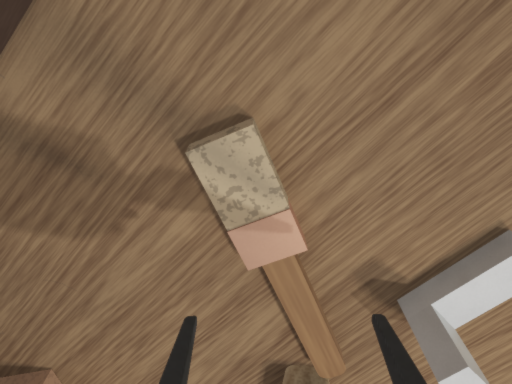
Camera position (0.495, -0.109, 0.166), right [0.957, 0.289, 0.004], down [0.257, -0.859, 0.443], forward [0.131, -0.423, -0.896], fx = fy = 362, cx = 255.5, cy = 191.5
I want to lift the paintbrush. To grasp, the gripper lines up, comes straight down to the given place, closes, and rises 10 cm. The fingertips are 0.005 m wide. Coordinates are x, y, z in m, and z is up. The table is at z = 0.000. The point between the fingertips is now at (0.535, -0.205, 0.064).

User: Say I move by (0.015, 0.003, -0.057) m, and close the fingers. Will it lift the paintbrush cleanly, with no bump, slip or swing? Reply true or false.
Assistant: false
